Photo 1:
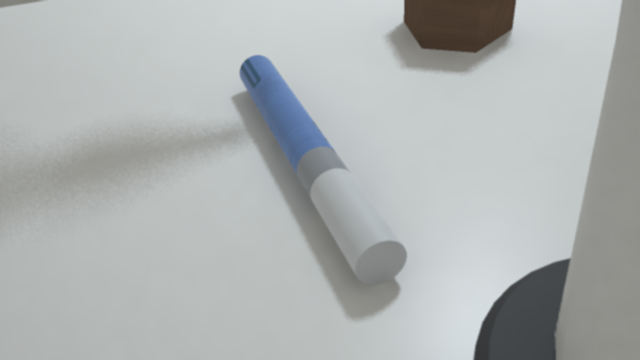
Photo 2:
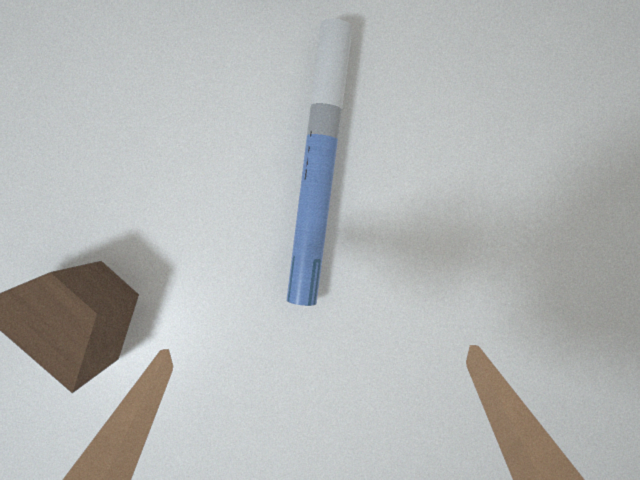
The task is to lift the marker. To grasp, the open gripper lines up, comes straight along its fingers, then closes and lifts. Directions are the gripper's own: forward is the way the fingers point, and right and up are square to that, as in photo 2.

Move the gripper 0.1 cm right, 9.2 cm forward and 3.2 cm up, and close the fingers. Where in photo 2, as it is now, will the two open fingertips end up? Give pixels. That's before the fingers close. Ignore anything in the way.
(221, 168) and (416, 166)

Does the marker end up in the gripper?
No.

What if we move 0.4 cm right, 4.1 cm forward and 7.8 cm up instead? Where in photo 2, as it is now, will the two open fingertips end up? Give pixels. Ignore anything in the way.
(180, 80) and (479, 77)

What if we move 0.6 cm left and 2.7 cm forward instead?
(179, 305) and (429, 301)

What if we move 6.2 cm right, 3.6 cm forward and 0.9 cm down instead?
(354, 305) and (584, 302)

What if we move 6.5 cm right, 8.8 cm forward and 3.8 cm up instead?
(354, 155) and (555, 153)
